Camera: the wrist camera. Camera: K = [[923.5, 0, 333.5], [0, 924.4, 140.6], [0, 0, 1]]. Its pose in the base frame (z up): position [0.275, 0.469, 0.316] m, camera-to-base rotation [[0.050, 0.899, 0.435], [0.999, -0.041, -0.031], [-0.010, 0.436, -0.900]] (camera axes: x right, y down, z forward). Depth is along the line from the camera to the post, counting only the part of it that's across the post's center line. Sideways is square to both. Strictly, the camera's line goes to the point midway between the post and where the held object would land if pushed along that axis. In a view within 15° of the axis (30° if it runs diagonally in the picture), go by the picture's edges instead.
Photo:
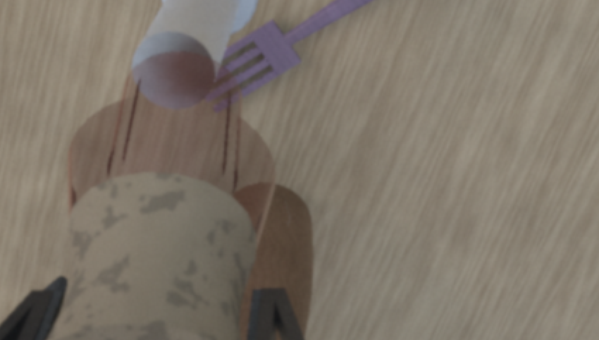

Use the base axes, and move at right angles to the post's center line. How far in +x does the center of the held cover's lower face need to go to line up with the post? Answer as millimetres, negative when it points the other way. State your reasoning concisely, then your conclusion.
Move right ≈ -3.6 mm, along [0.47, 0.88, 0.00]
Move away from the camera ≈ 0.0 mm, along [0.88, -0.47, 0.00]
x: -3.6 × 0.47 + 0.0 × 0.88 = -1.7 mm
Final answer: -1.7
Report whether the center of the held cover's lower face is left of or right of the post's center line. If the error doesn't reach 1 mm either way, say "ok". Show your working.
Leading end at x=183, y=97, post at x=173, y=71
Gap along the axis ≈ 9.4 mm
Pushed straight on, it lands at x=191, y=78
Its miss has a component of 18.9 px right
Scale that way ≈ 5.32 px/mm
Offset = 18.9 / 5.32 = 3.6 mm
Final answer: Right
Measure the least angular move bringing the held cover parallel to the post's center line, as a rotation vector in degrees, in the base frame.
[2, -17, 0]
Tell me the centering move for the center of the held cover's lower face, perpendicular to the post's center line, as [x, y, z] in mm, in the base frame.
[-1.6, -3.2, 0.0]
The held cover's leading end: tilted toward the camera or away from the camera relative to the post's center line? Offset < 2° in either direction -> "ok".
Toward
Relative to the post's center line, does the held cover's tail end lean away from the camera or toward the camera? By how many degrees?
Away, 14°
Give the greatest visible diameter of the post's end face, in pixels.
85 px
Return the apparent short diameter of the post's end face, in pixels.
76 px
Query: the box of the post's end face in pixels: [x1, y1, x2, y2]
[131, 31, 215, 109]
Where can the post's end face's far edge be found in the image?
x=159, y=105
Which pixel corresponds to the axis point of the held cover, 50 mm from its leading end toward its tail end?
x=152, y=324
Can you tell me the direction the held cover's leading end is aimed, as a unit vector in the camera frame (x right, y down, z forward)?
[-0.03, -0.68, 0.73]
